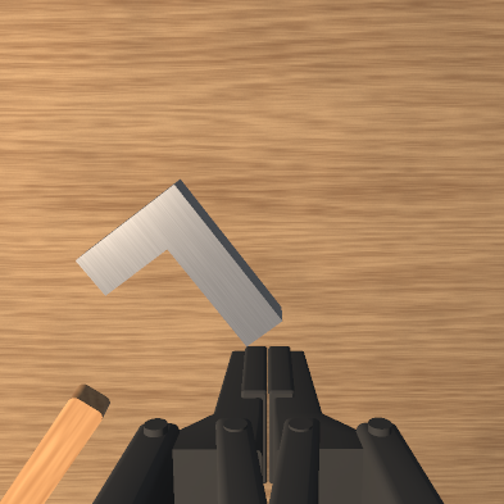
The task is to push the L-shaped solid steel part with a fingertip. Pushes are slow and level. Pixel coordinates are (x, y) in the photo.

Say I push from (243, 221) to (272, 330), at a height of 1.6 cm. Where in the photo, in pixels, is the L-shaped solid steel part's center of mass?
(186, 258)

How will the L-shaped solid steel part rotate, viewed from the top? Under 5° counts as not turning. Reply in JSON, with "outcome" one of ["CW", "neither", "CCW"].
{"outcome": "CW"}
